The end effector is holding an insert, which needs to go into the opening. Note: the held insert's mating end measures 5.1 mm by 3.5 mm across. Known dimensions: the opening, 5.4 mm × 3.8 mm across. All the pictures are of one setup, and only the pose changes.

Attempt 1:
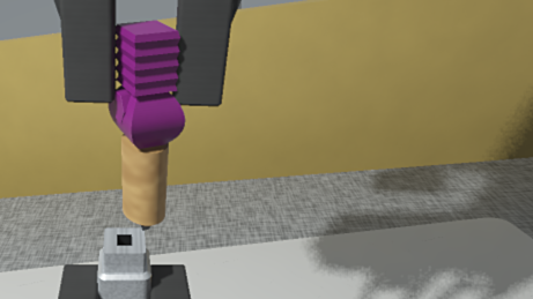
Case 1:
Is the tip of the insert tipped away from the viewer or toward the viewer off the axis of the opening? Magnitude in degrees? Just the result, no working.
4° away

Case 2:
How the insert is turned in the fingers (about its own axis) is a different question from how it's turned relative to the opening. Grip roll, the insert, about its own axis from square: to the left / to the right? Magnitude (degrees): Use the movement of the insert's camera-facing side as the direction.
24° right

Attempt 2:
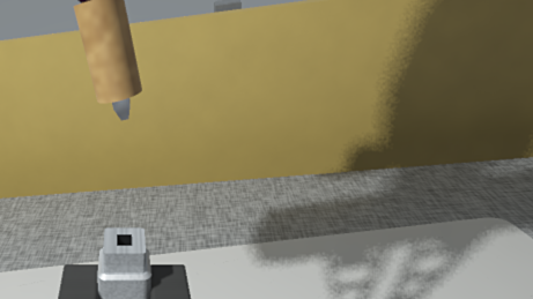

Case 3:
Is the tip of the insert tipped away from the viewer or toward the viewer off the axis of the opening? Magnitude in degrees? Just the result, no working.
6° toward

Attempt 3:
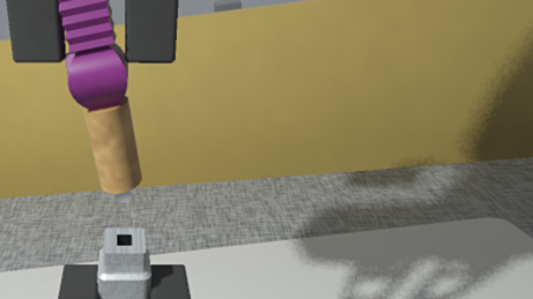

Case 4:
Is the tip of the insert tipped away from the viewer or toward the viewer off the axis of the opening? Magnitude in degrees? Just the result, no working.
2° toward

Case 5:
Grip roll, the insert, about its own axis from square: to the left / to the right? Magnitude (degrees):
0°

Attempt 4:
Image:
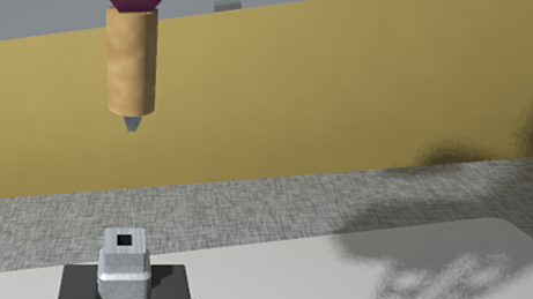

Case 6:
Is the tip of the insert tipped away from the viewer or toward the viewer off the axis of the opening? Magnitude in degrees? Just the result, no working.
1° away

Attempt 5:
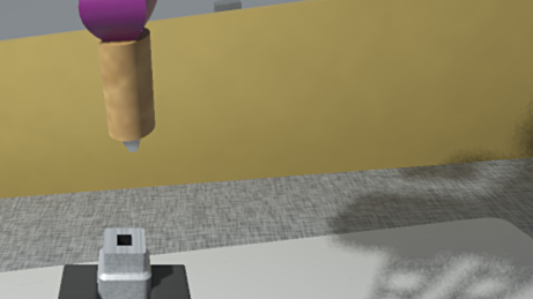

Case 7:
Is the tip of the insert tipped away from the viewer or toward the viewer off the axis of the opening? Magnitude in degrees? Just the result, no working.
5° away

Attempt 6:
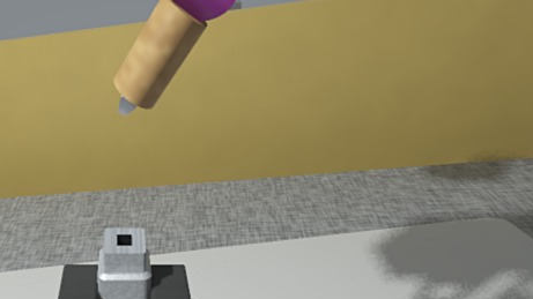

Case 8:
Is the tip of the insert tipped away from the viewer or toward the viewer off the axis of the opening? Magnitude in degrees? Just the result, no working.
6° away

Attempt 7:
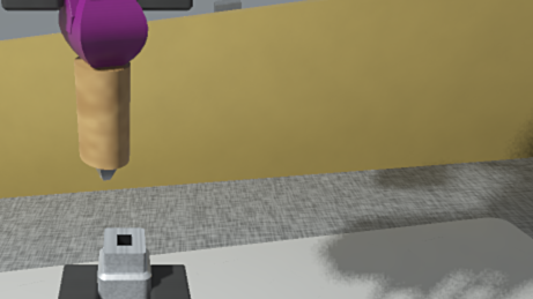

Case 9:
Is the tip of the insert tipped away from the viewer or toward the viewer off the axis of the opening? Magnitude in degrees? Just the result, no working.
2° away
